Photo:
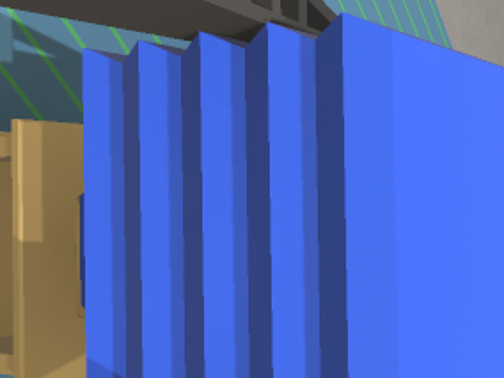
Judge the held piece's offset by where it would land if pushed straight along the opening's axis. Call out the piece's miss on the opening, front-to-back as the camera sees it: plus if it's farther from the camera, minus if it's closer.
-1.8 mm
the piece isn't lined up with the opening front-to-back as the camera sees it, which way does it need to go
back, away from the camera
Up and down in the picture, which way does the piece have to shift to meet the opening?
Down
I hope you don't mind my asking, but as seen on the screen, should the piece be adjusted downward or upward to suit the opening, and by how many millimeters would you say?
Downward, 0.9 mm
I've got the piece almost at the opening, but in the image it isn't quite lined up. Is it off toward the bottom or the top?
top
